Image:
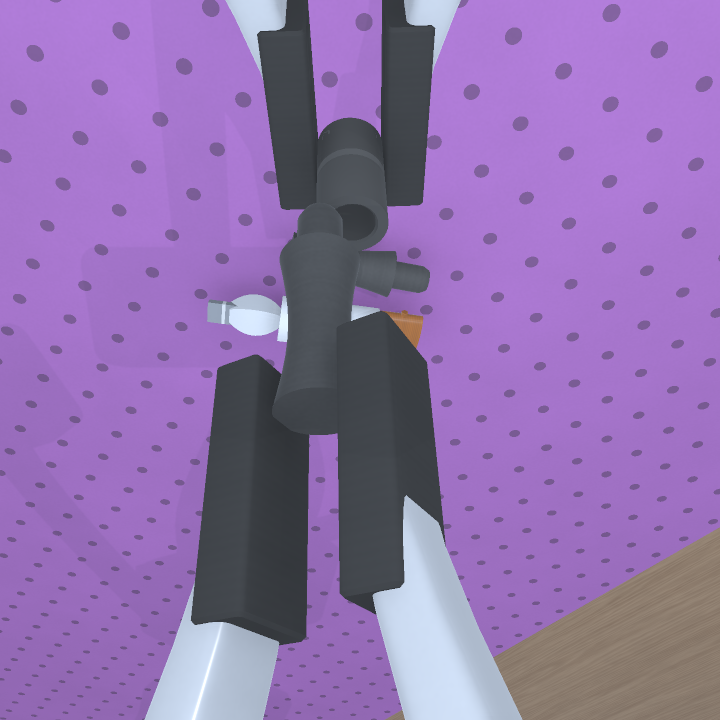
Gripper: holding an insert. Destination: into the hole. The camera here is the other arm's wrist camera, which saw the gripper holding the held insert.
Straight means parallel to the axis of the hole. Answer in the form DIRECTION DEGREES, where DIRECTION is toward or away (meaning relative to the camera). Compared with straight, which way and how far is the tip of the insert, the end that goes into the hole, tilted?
toward 4

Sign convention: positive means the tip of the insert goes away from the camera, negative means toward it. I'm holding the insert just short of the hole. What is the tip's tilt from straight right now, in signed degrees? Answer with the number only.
-4

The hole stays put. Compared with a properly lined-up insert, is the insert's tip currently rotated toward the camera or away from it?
The tip is rotated 4° toward the camera.

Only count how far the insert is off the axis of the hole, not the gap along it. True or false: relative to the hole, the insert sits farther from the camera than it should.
False

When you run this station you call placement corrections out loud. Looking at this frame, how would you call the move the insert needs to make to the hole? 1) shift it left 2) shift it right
2

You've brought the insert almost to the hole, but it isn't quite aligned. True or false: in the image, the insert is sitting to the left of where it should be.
True

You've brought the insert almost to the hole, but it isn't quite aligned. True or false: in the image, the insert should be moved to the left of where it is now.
False
